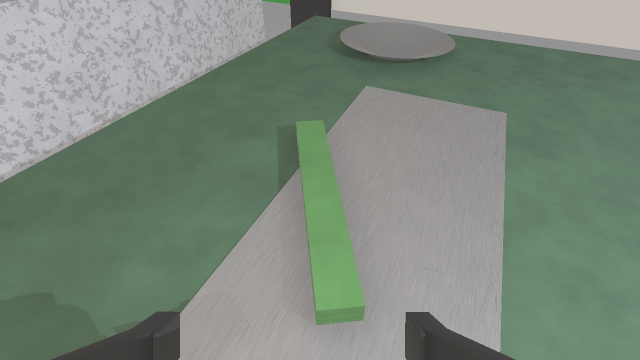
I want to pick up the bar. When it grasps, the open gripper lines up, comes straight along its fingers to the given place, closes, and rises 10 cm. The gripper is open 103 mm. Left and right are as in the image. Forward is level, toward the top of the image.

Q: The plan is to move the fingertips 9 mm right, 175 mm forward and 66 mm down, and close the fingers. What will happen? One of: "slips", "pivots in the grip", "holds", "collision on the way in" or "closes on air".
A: holds

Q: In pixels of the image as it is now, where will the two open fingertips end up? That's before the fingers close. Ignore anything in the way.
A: [264, 187] and [366, 188]
